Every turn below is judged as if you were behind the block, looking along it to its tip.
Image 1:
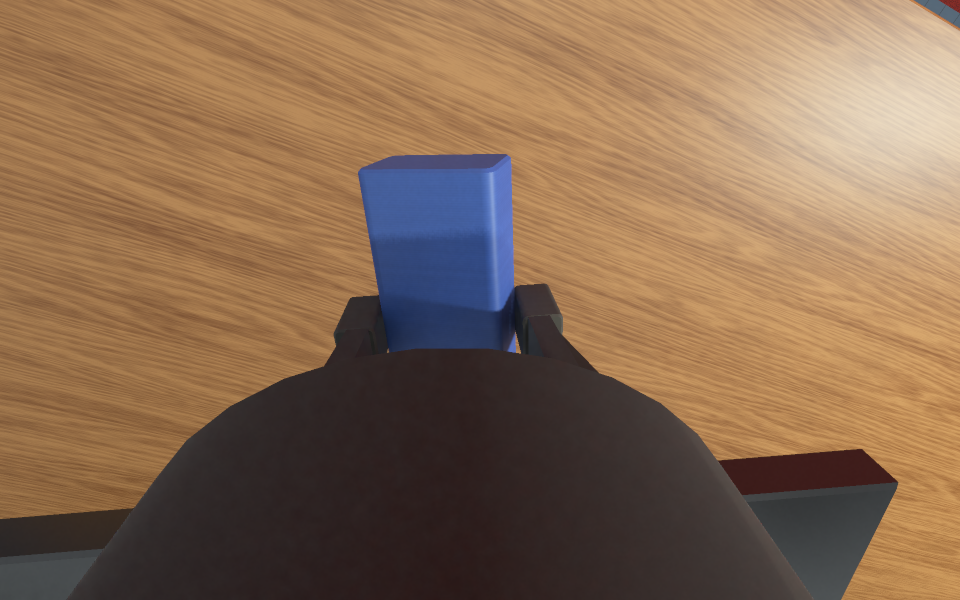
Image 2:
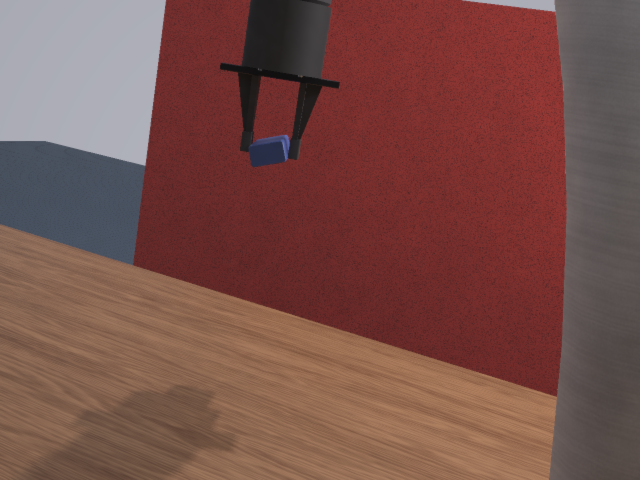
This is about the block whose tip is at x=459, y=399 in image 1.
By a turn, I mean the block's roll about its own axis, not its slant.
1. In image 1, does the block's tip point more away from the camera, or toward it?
Away
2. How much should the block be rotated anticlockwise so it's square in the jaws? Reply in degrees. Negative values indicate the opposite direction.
19
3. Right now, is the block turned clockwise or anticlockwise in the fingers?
Clockwise
